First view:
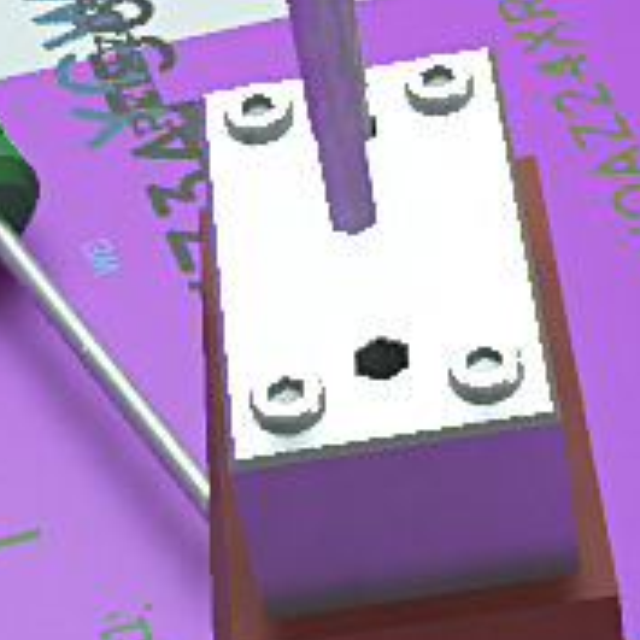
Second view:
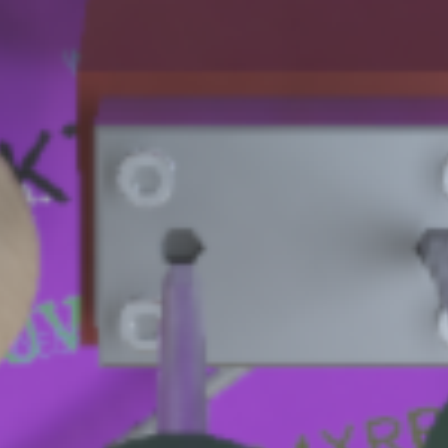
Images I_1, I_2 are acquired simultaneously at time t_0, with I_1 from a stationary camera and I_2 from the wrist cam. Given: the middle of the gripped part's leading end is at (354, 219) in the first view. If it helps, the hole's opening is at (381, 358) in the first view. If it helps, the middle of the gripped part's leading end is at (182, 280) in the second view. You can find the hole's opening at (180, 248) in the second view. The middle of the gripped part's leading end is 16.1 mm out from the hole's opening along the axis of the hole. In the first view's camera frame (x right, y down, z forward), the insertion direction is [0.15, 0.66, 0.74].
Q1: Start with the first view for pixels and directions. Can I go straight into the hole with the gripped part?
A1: Yes. It's lined up and straight, so slide it straight in.
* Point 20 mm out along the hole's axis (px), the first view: (350, 185)
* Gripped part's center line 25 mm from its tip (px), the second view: (182, 344)
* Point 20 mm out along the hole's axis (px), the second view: (180, 291)
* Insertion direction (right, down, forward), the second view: [0.00, -0.26, 0.96]
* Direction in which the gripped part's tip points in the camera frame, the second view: [0.00, -0.27, 0.96]
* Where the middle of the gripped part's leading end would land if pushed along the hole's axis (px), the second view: (182, 246)
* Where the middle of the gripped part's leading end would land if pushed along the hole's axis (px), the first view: (379, 357)
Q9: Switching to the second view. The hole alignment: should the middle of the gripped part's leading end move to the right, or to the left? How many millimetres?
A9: 0.2 mm left
